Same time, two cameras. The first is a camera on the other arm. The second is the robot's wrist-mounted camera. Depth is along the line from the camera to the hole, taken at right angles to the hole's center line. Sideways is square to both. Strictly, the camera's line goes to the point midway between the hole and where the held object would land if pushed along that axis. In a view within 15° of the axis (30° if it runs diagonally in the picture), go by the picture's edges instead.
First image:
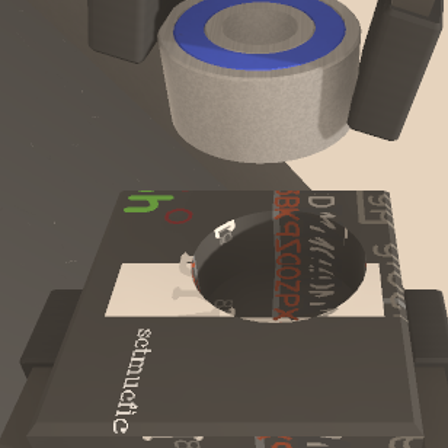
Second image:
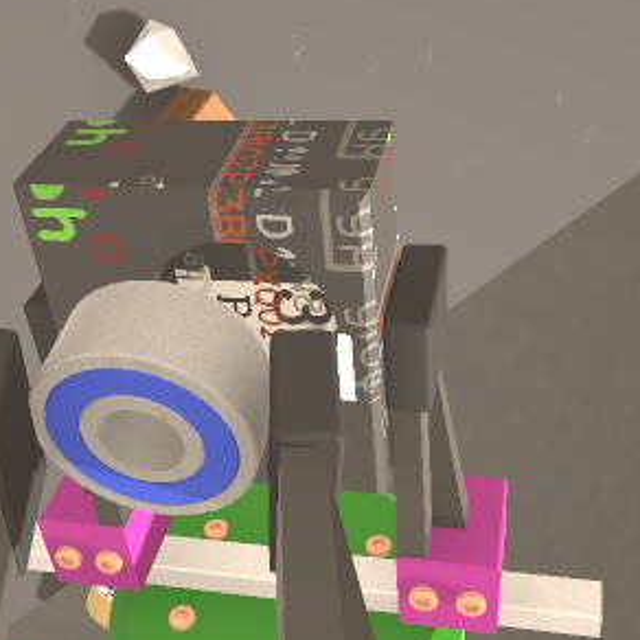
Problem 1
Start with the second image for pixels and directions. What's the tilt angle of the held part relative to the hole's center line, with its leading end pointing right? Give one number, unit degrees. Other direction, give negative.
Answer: -3
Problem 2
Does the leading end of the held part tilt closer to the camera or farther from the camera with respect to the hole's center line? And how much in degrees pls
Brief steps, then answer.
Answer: Leading end at (171,367)
10 mm back along its center line: (145,430)
If it were straight, that would be at (142,424)
The difference has a component of 4.6 px farther from the camera
At about 6.22 px/mm, that's 4.6 / 6.22 = 0.7 mm
Its tail end leans asin(0.7 / 10) = 4° that way, so its leading end points closer to the camera
Answer: 4 degrees closer
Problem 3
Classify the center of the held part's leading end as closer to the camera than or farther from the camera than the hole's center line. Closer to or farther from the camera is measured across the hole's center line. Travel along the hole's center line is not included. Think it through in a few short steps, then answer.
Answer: The second image: leading end at (171,367), hole at (241,326)
The first image: leading end at (264,107), hole at (279,261)
Let g be the gap along the axis, d the offset away from the second image's camera, and s the offset to the right in the second image
s ≈ -5.7 mm
In the second image it looks 7.7 mm out along the axis: 0.64 g + 0.77 d + 0.03 s = 7.7
In the first image it looks 21.7 mm out along the axis: 0.77 g - 0.53 d - 0.34 s = 21.7
Solving: g = 20.8 mm, d = -7.1 mm
Answer: Closer
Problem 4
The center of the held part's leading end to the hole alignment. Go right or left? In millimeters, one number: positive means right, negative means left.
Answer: 5.7
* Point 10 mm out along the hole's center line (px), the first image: (276,206)
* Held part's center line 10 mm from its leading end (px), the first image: (260,38)
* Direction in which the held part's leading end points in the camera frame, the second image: [0.20, -0.70, 0.69]
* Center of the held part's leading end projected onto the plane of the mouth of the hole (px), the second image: (220,270)
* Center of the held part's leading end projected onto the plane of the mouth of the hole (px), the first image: (271,226)
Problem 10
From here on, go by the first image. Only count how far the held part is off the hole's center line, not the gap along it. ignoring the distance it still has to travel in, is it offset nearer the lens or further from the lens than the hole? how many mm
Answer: further from the lens, 9.1 mm
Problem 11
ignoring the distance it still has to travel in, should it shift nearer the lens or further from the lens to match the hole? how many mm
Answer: nearer the lens, 9.1 mm
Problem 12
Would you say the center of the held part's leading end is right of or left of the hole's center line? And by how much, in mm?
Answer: 0.9 mm left
